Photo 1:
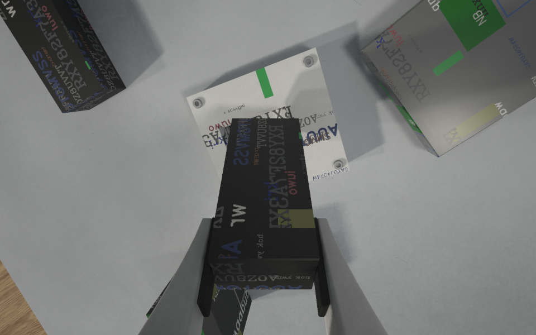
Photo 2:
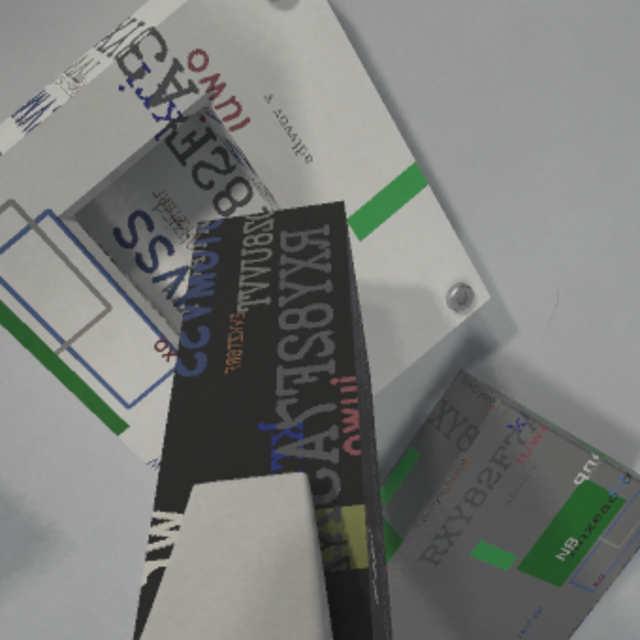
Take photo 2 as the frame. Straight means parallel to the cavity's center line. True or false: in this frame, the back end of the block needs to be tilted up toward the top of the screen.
True
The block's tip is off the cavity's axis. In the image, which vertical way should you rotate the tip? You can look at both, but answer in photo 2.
Down
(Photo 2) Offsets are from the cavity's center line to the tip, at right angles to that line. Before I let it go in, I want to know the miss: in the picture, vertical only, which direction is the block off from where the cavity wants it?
Down
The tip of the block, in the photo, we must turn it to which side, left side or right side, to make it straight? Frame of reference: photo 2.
left
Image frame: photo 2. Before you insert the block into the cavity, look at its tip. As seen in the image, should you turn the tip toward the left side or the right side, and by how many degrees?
The left side, 23 degrees
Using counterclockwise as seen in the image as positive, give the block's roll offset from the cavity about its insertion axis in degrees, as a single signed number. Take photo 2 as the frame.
-21
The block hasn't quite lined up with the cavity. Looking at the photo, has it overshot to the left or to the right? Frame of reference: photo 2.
It has overshot to the right.
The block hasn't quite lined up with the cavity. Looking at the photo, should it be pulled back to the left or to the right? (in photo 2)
It should be pulled back to the left.
